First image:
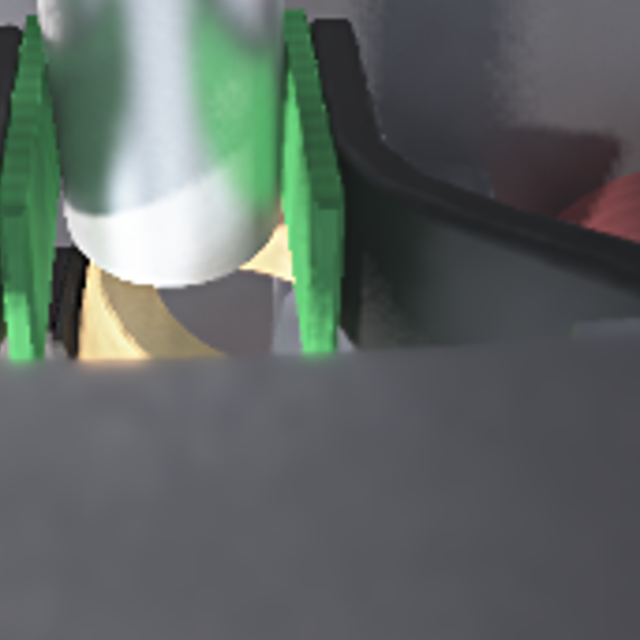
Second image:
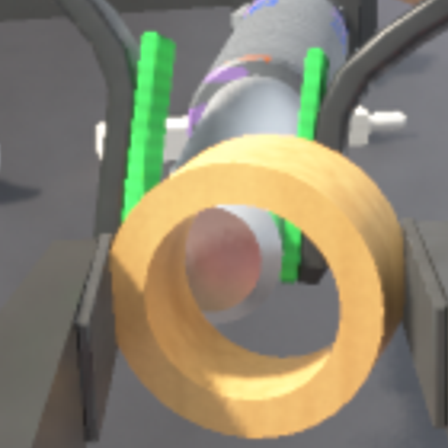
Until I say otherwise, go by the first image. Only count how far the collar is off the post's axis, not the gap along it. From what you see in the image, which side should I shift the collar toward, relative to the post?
The left
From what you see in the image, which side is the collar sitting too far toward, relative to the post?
The right
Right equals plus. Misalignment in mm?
7.4 mm
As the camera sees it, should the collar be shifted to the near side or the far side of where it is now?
the far side
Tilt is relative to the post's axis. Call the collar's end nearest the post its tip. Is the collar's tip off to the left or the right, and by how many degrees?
The right, 12°
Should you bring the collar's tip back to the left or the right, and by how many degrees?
The left, 12°
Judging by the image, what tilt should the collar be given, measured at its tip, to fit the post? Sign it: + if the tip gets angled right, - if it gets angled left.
-12°
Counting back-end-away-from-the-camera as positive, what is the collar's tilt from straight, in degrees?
2 degrees
